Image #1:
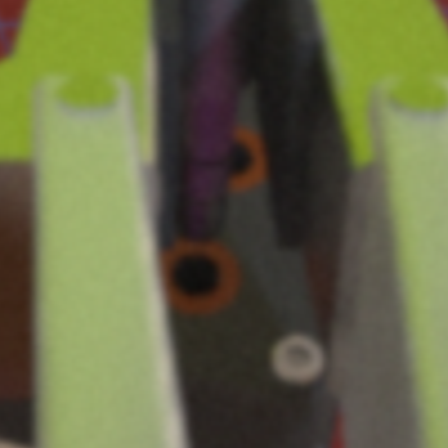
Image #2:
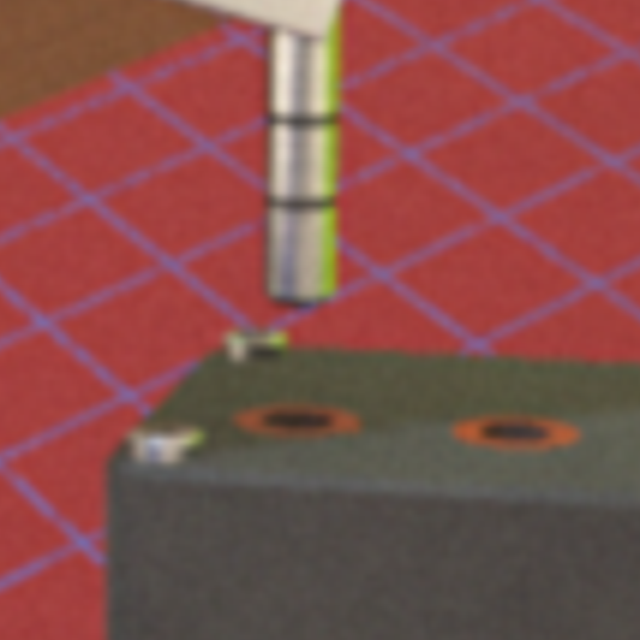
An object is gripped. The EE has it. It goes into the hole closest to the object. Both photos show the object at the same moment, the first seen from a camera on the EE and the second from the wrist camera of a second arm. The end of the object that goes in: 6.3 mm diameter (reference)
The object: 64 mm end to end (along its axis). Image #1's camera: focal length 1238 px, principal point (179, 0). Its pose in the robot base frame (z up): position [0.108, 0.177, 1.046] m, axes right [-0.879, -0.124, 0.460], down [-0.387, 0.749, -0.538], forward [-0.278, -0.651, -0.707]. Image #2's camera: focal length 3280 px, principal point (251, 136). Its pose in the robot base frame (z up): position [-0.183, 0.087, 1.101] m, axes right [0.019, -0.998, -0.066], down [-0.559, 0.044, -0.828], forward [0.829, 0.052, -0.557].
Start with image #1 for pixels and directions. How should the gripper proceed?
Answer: It's lined up and straight, so slide it straight in.
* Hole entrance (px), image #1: (196, 275)
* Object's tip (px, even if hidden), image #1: (199, 227)
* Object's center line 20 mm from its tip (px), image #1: (207, 125)
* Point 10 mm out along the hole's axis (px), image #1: (199, 231)
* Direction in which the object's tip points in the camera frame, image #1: [-0.04, 0.70, 0.71]
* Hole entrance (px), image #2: (297, 421)
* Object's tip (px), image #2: (298, 302)
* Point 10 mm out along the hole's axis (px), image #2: (299, 313)
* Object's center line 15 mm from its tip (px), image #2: (301, 138)
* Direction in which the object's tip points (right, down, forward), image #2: [-0.01, 0.99, 0.14]
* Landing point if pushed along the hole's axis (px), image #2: (296, 420)
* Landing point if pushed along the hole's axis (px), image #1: (195, 275)
